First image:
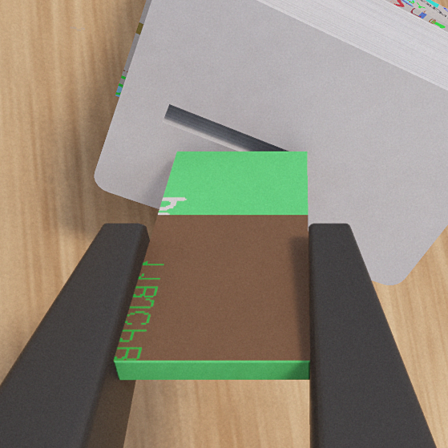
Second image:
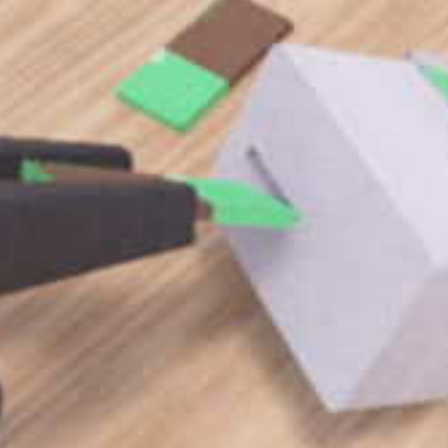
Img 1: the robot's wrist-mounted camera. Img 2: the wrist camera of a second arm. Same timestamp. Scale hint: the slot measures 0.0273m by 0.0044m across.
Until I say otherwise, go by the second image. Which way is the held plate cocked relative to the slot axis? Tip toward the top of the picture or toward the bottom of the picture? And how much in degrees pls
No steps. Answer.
Down, 2°
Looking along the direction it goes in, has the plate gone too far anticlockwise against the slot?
Yes
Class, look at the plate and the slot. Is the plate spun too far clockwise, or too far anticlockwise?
anticlockwise
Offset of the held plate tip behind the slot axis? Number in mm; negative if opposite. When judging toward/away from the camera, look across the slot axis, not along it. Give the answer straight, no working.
-1.5
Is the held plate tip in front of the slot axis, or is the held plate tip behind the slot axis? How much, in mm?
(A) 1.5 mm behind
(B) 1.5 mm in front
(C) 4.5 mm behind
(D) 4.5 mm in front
B
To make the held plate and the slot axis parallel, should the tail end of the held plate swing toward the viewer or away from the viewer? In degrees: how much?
Toward, 3°
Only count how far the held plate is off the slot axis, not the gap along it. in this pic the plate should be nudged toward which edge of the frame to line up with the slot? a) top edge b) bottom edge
a
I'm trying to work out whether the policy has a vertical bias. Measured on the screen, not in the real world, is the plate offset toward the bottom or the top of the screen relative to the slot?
Bottom
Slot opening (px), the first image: (229, 137)
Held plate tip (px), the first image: (242, 159)
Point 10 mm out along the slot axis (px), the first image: (227, 164)
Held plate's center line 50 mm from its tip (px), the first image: (218, 333)
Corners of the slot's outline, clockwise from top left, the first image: (169, 104), (293, 152), (284, 168), (162, 122)
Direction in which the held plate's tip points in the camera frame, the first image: [0.00, -0.63, 0.78]
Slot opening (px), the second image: (271, 186)
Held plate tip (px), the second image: (267, 204)
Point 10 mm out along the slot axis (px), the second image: (237, 184)
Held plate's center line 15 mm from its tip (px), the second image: (214, 200)
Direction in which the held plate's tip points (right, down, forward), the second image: [0.77, -0.02, 0.64]
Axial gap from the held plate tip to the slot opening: 2.1 mm
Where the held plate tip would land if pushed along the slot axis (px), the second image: (274, 204)
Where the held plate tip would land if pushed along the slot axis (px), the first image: (242, 153)
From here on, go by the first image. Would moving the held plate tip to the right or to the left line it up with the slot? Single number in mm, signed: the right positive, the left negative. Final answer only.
-3.0
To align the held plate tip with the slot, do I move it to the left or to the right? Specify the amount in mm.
Left, 3.0 mm
